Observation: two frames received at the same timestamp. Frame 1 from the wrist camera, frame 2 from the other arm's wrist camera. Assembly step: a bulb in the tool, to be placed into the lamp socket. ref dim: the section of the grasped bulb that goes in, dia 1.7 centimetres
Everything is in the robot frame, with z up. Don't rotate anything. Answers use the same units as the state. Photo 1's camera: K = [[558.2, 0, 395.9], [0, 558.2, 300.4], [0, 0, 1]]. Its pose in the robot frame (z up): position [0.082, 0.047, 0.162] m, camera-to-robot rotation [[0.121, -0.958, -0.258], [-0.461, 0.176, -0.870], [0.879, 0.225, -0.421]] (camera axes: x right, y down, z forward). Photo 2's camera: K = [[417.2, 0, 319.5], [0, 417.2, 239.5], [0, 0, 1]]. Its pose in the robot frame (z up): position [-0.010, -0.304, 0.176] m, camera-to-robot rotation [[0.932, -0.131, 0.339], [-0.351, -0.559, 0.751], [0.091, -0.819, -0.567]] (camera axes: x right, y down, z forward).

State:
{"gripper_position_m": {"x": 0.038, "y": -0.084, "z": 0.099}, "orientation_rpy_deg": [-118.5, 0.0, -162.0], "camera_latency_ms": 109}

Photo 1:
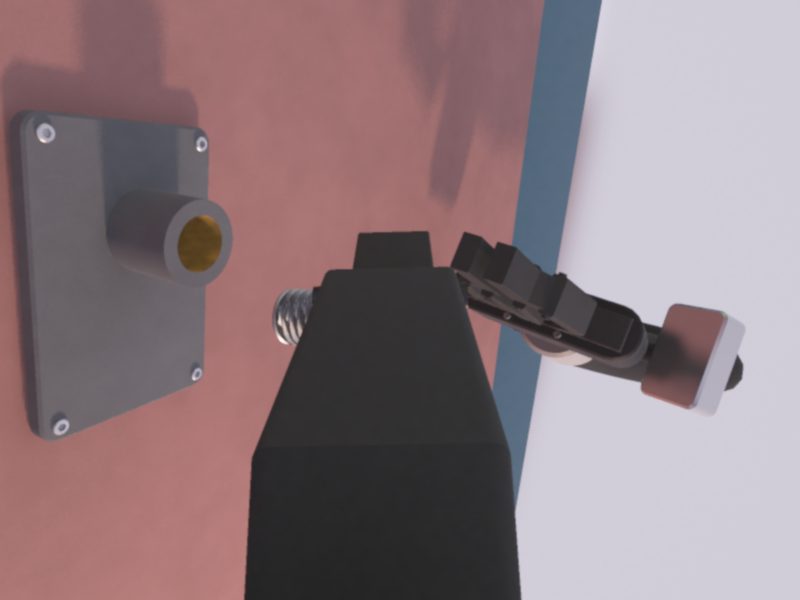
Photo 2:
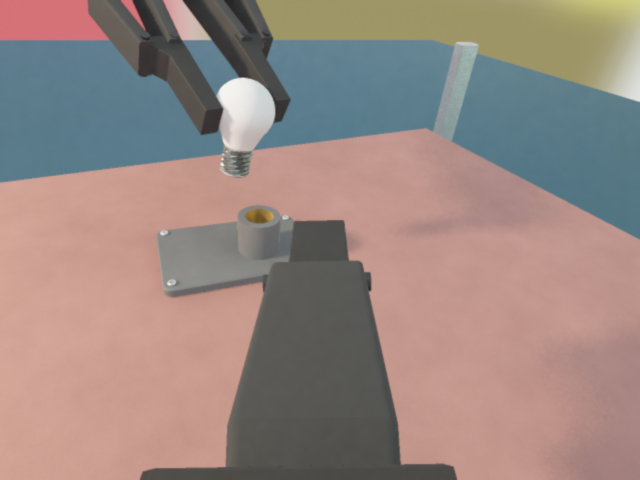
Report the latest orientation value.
[-118.5, 0.0, -162.0]

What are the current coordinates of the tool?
{"x": 0.038, "y": -0.084, "z": 0.099}
